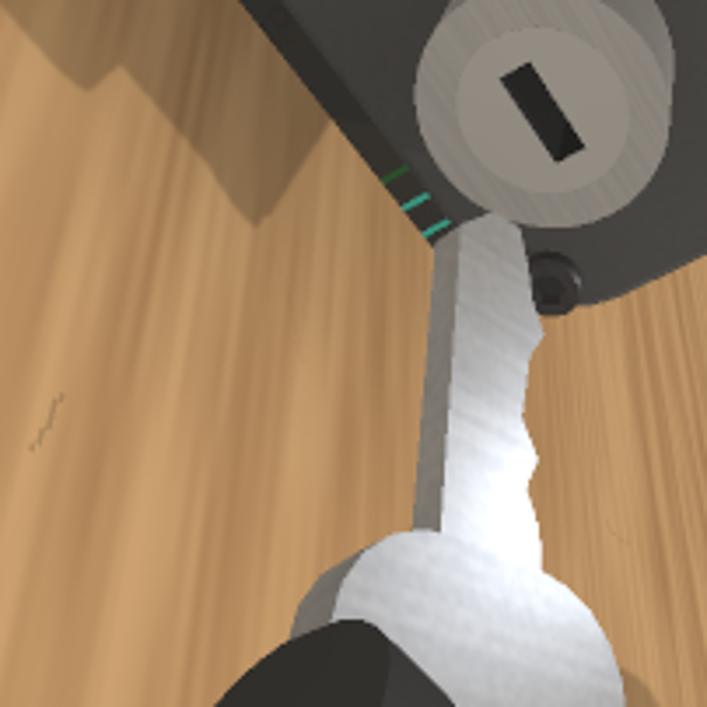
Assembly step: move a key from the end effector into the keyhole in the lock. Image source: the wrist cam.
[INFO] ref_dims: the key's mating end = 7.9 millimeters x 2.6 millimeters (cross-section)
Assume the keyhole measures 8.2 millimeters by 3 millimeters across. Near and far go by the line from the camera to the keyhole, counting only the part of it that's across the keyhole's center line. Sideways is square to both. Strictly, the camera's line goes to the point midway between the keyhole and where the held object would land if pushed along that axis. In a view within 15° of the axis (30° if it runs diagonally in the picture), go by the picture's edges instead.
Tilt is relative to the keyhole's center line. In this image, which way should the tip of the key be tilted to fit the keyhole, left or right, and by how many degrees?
Right, 11 degrees

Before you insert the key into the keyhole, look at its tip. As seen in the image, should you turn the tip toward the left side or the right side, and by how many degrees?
The right side, 11 degrees

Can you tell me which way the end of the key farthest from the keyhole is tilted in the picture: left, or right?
Right

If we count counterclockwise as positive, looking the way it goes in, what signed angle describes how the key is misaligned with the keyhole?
11°

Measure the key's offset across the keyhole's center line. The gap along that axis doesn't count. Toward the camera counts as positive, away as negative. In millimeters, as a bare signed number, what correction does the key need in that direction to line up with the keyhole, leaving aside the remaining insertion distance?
2.1

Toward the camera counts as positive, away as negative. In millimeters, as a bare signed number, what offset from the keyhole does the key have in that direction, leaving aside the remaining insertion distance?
-2.1

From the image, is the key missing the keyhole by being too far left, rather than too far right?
Yes

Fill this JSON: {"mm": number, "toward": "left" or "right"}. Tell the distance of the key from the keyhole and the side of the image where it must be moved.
{"mm": 1.0, "toward": "right"}

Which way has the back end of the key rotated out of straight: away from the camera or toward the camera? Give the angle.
Away from the camera, 18°

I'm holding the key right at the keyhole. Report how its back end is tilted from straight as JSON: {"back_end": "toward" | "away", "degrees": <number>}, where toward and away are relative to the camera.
{"back_end": "away", "degrees": 18}
